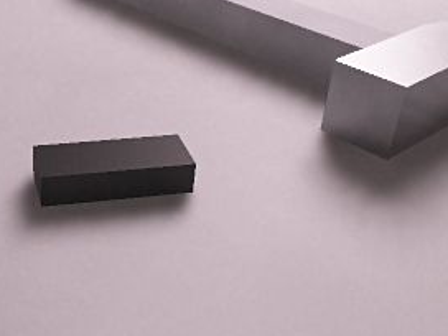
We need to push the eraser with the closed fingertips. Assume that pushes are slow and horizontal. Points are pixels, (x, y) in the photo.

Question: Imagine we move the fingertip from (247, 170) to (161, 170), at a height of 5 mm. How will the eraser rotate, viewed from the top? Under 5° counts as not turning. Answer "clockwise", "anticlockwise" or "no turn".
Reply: no turn
